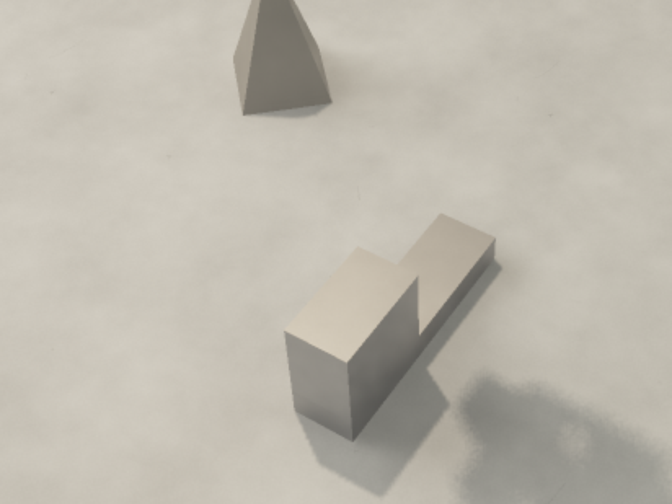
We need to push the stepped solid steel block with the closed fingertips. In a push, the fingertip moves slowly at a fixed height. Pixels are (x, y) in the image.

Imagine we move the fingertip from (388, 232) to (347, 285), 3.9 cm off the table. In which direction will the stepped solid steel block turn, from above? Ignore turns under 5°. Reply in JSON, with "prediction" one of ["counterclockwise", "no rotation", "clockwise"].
{"prediction": "counterclockwise"}

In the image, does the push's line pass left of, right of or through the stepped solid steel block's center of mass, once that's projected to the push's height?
Left of it

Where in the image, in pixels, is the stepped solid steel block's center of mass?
(375, 327)

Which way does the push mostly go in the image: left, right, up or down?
down
